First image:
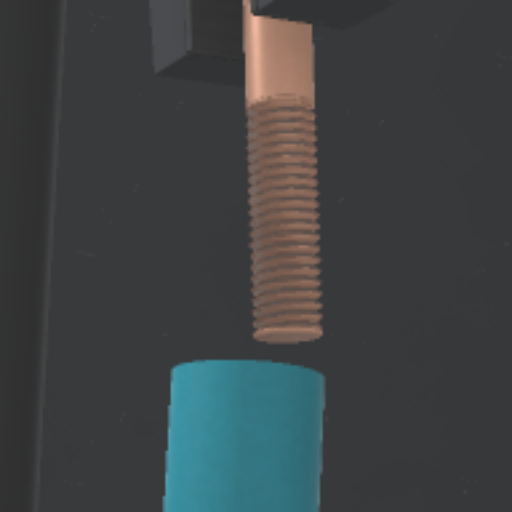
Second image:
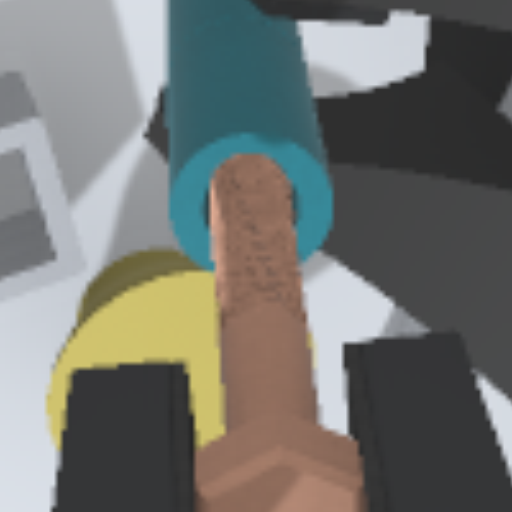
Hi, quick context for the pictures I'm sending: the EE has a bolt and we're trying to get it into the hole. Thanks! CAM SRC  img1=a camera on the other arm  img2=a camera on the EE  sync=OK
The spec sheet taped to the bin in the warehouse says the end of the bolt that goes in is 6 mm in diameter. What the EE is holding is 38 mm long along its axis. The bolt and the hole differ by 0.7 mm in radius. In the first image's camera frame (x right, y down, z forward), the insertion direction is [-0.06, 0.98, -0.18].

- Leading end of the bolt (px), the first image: (287, 337)
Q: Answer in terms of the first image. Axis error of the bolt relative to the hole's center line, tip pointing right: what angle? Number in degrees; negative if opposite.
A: 4
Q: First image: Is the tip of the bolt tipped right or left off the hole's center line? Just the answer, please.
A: Right
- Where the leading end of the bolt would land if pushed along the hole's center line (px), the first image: (285, 381)
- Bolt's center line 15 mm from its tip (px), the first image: (282, 163)
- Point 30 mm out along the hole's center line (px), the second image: (275, 425)
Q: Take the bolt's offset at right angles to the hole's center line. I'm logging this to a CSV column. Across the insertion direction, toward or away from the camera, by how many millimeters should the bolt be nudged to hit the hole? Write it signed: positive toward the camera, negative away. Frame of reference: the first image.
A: 2.0
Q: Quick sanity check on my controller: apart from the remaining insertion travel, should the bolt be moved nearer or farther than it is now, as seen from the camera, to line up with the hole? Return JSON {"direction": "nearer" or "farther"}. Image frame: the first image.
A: {"direction": "nearer"}
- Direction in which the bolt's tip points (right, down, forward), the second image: [-0.01, -0.47, 0.88]
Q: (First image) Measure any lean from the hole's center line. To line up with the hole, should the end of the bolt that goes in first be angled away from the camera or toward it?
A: toward
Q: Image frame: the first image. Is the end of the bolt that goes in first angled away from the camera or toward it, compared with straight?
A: away
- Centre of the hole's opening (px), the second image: (251, 208)
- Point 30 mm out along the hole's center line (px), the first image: (265, 30)
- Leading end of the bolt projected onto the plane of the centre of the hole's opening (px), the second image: (246, 164)
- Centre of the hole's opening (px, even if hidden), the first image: (247, 375)
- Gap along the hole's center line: 3.8 mm
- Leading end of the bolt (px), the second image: (248, 185)
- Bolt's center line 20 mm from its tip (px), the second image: (264, 345)
